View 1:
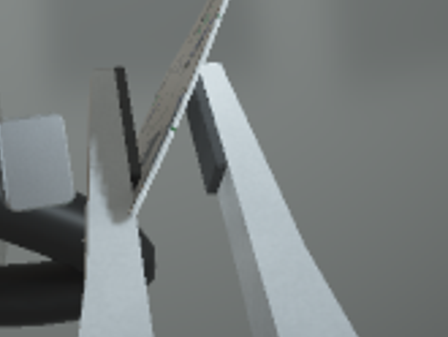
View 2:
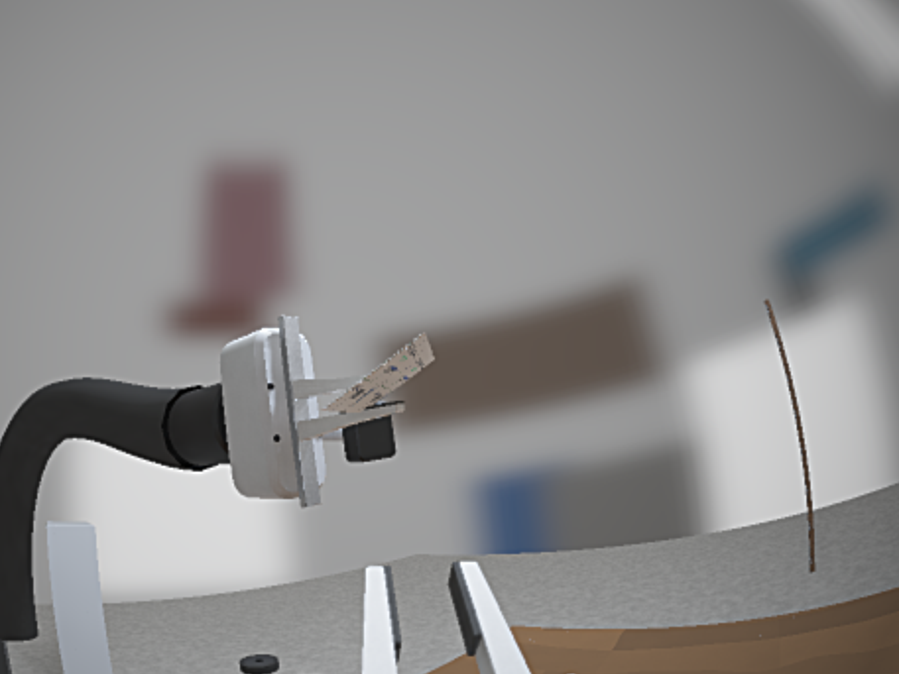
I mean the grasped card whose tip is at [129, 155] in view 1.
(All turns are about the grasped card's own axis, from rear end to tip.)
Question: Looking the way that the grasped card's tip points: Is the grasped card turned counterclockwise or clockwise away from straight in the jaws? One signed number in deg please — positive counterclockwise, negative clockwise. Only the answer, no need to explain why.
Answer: -28

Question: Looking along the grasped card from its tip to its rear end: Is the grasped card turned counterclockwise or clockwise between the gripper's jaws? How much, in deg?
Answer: counterclockwise, 28°
